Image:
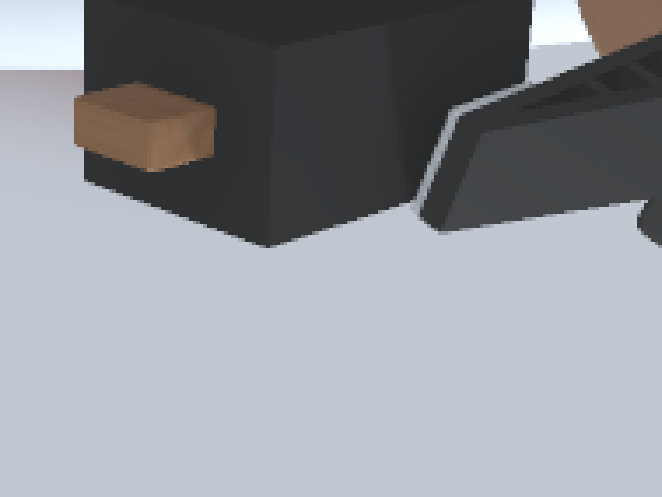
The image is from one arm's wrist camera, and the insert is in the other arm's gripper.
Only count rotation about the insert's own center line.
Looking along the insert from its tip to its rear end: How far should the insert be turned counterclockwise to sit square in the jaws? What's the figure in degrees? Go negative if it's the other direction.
-20
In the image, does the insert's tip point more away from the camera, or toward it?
toward
